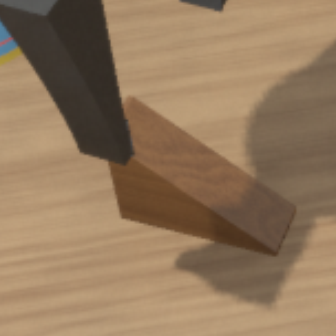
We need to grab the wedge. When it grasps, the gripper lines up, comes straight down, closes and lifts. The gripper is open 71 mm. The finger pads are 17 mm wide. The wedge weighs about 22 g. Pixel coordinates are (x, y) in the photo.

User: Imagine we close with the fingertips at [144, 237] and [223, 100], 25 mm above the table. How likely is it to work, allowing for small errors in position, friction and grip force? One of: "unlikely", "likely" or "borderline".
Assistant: likely
